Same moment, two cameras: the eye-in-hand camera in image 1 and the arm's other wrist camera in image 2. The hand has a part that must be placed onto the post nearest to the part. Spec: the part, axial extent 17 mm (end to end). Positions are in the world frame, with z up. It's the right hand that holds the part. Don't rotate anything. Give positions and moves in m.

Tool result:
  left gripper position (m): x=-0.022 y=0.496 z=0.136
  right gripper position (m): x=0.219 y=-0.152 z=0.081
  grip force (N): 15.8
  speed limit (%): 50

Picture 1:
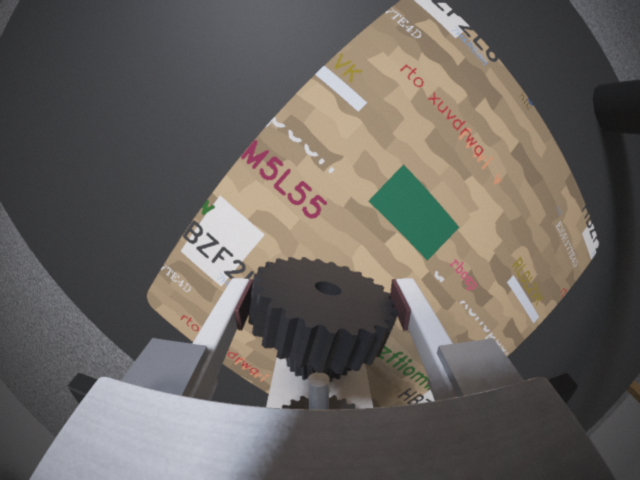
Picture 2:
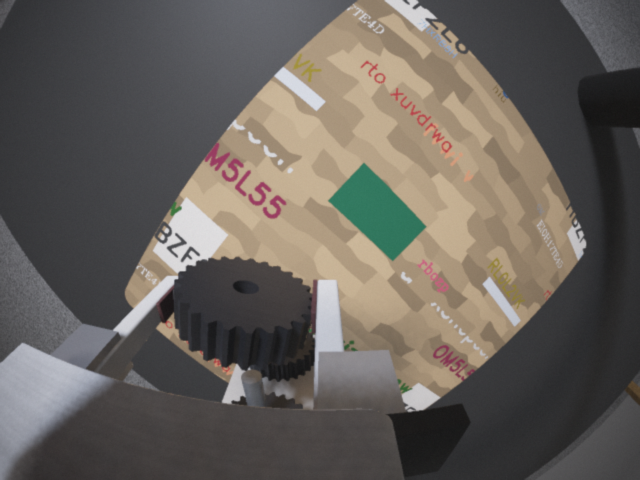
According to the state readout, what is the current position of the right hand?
x=0.219 y=-0.152 z=0.081
